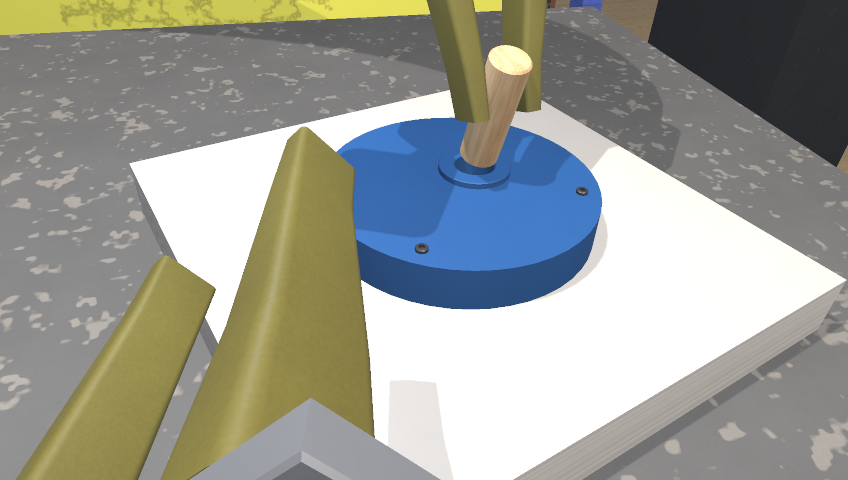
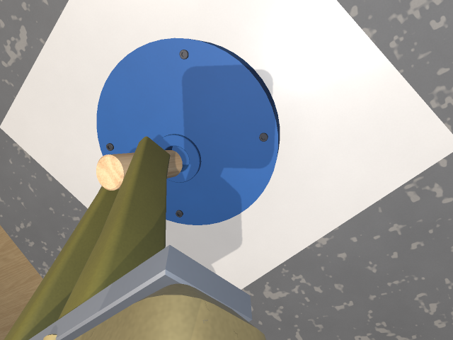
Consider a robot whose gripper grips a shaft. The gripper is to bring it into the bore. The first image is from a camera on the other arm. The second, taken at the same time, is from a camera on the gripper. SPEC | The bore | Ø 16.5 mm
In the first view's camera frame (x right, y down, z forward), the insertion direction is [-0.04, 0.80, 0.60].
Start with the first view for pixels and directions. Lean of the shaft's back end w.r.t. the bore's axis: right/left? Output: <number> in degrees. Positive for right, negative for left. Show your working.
Tip at [478, 154]
30 mm back along its center line: [497, 97]
If it were straight, that would be at [485, 84]
The difference has a component of 13.3 px right
At about 2.69 px/mm, that's 13.3 / 2.69 = 4.9 mm
Its back end leans asin(4.9 / 30) = 9° that way, so its tip points left
=> 9
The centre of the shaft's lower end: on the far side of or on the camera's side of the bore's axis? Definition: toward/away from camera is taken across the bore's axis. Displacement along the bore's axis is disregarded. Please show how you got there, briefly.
The first view: tip at [478, 154], bore at [474, 163]
The second view: tip at [171, 163], bore at [175, 159]
Let g be the gap along the axis, d the offset away from the first view's camera, and s the offset to the right in the first view
s ≈ 1.2 mm
In the first view it looks 3.9 mm out along the axis: 0.86 g + 0.5 d = 3.9
In the second view it looks 0.1 mm across the axis (down is positive): 0.83 d - 0.56 s = 0.1
Solving: g = 4.0 mm, d = 0.9 mm
=> far side
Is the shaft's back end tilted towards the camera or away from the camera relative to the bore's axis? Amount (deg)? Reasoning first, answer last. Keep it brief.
If it were straight, the shaft would be seen about 61° from end-on
It's seen about 47° from end-on
Its back end leans 61 - 47 = 14° towards the camera, so its tip points away from the camera
=> towards, 14°
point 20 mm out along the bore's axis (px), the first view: [479, 119]
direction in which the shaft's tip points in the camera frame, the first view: [-0.18, 0.59, 0.79]
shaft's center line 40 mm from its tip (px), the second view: [121, 170]
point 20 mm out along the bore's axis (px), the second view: [161, 171]
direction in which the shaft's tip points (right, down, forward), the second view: [0.40, -0.10, 0.91]
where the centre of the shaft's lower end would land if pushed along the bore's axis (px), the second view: [174, 161]
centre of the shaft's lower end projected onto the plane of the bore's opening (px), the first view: [477, 163]
